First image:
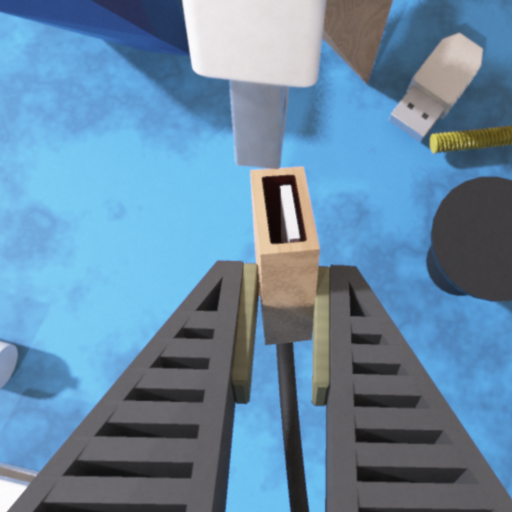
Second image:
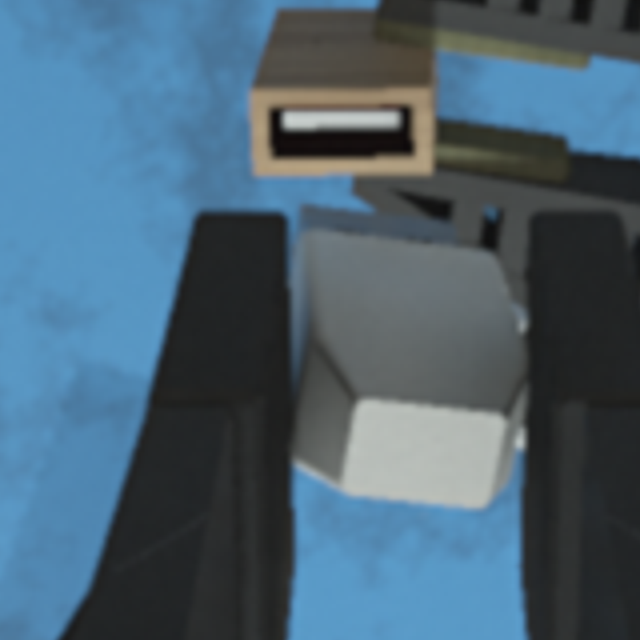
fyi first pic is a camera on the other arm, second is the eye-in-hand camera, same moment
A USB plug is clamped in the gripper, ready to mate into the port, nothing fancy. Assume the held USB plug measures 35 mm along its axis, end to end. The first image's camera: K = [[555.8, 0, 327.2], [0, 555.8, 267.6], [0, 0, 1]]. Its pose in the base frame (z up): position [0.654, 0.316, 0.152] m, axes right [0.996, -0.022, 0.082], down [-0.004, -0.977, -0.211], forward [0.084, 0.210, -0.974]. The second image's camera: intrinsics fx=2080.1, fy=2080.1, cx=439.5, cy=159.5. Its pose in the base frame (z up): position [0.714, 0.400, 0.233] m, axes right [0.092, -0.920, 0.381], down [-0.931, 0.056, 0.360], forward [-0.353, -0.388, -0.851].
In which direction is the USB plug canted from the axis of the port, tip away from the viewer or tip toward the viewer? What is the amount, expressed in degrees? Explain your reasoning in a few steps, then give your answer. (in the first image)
If it were straight, the USB plug would be seen about 51° from end-on
It's seen about 42° from end-on
Its rear end leans 51 - 42 = 9° toward the viewer, so its tip points away from the viewer
So: away, 9°
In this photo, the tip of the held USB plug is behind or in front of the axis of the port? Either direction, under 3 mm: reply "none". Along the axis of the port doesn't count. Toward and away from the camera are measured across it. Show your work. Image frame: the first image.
The first image: tip at (263,123), port at (283,207)
The second image: tip at (372,238), port at (341,132)
Let g be the gap along the axis, d the offset away from the first image's camera, and s the offset to the right in the first image
s ≈ -2.1 mm
In the first image it looks 8.8 mm out along the axis: 0.67 g + 0.74 d + 0.02 s = 8.8
In the second image it looks 3.9 mm across the axis (right is positive): -0.99 d - 0.12 s = 3.9
Solving: g = 17.3 mm, d = -3.7 mm
So: in front
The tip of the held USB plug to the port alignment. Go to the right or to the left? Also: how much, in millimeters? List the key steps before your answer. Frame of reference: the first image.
Tip at (263,123), port at (283,207)
Gap along the axis ≈ 17.1 mm
Pushed straight in, it lands at (267,228)
Its miss has a component of 16.3 px to the left
Scale that way ≈ 7.59 px/mm
Offset = 16.3 / 7.59 = 2.1 mm
So: right, 2.1 mm
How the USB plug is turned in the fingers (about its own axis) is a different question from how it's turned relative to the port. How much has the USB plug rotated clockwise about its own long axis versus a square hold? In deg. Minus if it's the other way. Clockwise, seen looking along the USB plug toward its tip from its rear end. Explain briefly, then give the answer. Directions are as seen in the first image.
Across its tip, its midline runs from (242,121) to (285,126)
Square in the fingers, that would run from (242,124) to (285,123)
So it's rolled about 10° clockwise
So: 10
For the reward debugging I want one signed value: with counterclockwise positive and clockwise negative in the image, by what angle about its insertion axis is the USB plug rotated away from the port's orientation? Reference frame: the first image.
-12°
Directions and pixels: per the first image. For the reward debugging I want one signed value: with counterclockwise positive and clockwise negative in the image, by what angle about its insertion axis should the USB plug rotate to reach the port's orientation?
12°
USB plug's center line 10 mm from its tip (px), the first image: (263,45)
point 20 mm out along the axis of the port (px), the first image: (283,79)
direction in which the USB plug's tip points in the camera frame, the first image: [-0.10, 0.47, 0.88]
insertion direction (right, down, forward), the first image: [-0.07, 0.59, 0.81]
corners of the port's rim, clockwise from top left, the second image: (266,106), (414,104), (415,158), (269,159)
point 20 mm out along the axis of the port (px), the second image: (323,223)
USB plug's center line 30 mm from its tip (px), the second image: (414,416)
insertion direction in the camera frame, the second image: [0.02, -0.35, 0.94]
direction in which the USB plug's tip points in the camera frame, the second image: [-0.12, -0.34, 0.93]
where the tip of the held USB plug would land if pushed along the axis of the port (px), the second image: (383,159)
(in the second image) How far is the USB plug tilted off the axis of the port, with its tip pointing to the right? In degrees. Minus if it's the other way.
-8
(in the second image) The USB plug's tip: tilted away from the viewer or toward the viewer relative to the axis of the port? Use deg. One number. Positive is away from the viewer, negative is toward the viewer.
2
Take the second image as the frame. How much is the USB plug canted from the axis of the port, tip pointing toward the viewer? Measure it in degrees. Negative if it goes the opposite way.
-2
